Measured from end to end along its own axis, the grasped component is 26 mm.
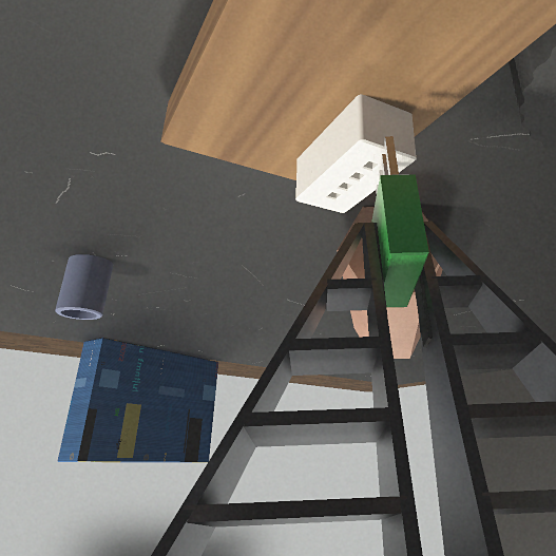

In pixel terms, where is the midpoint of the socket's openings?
(351, 182)
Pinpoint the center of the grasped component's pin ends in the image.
(383, 164)
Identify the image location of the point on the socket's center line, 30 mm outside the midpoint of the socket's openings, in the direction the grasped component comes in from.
(354, 315)
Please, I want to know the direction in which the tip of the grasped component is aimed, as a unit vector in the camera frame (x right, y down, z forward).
[-0.04, -0.83, 0.56]
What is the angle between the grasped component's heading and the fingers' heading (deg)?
0 degrees
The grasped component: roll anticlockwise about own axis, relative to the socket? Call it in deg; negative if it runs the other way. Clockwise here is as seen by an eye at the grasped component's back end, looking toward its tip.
28
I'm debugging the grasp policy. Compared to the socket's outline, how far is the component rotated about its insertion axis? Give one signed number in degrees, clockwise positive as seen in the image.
-28°
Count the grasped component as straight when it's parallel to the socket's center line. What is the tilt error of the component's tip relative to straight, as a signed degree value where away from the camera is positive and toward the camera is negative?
+6°
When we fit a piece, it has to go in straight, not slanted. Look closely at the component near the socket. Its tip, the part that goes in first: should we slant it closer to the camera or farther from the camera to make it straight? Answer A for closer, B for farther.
A
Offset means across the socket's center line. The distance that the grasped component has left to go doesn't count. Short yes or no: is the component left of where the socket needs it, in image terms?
No
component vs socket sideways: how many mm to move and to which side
6.9 mm, left
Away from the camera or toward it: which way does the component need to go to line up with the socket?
away
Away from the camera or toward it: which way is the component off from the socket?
toward
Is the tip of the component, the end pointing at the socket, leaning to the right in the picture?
No
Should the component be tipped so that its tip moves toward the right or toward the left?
Its tip should move toward the right.
